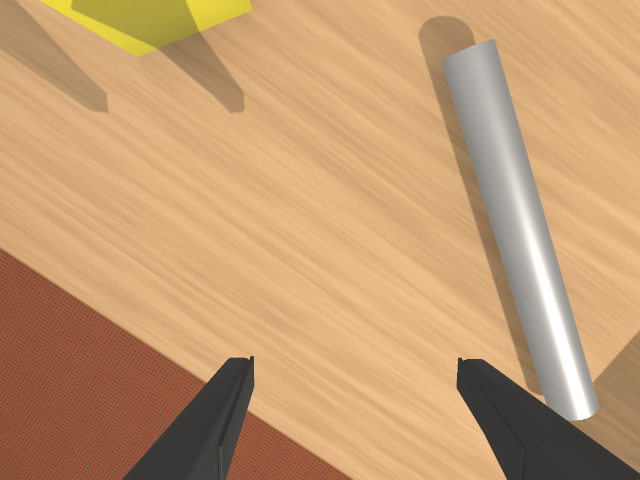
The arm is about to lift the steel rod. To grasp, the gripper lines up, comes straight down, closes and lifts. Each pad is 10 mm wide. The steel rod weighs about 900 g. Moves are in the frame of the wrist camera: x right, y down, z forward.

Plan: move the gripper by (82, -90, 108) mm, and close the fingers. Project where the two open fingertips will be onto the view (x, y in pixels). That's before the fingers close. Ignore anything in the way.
(436, 143) and (546, 144)

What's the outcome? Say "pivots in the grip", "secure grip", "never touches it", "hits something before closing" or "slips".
pivots in the grip
